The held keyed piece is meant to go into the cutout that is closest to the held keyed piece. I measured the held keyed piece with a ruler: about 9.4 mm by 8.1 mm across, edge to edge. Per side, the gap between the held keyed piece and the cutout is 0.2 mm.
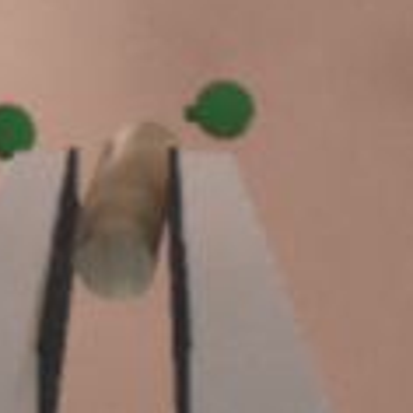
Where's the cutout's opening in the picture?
(224, 110)

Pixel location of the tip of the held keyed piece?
(149, 150)

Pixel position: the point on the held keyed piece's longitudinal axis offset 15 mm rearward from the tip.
(129, 217)

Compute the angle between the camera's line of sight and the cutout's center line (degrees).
16

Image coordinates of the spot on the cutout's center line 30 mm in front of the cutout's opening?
(213, 185)

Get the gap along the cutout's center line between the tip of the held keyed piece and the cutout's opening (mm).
17

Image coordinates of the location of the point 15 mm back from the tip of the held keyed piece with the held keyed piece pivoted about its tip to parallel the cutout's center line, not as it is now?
(133, 193)

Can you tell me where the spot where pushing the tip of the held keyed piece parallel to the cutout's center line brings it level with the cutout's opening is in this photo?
(162, 112)

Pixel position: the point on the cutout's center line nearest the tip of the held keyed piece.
(218, 147)

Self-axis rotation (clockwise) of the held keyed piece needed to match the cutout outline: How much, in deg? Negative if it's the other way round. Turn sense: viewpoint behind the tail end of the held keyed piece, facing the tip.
-9

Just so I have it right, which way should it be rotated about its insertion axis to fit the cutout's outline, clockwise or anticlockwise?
Anticlockwise

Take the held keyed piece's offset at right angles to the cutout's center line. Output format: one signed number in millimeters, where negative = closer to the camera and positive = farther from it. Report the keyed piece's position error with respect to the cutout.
3

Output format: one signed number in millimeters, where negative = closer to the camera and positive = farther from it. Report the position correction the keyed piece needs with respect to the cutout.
-3

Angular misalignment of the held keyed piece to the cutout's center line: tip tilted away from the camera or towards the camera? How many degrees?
11 degrees towards
